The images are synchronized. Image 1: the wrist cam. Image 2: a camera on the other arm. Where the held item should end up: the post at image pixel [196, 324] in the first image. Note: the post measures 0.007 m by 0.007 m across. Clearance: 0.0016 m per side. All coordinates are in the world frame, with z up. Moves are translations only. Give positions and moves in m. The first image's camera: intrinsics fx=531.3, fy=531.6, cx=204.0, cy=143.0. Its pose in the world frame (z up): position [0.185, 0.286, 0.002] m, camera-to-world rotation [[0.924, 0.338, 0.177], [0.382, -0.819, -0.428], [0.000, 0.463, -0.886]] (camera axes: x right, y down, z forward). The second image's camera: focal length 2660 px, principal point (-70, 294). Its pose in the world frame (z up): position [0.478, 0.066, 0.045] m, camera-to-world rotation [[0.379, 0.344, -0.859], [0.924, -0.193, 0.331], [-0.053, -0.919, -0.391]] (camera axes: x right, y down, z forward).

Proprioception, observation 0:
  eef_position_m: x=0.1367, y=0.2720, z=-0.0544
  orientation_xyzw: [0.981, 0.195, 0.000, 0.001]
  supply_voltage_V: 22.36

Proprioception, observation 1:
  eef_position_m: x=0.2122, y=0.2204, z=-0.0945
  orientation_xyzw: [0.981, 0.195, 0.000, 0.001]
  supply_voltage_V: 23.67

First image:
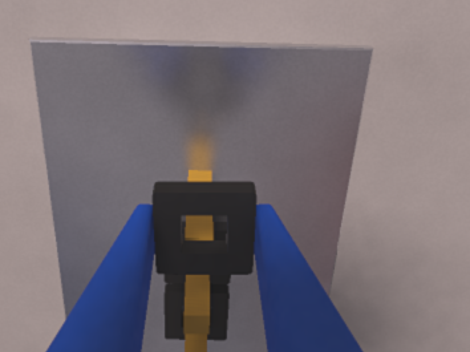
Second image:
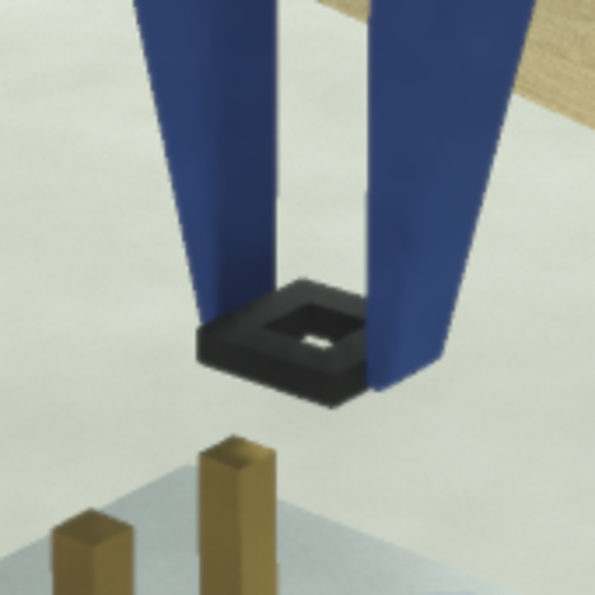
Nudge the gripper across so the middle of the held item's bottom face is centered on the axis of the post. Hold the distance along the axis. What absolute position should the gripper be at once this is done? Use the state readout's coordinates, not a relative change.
x=0.2255, y=0.1825, z=-0.0945
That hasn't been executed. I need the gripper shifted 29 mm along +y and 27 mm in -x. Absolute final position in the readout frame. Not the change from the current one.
x=0.1852, y=0.2494, z=-0.0945
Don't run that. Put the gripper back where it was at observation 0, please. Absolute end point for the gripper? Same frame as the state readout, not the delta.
x=0.1367, y=0.2720, z=-0.0544
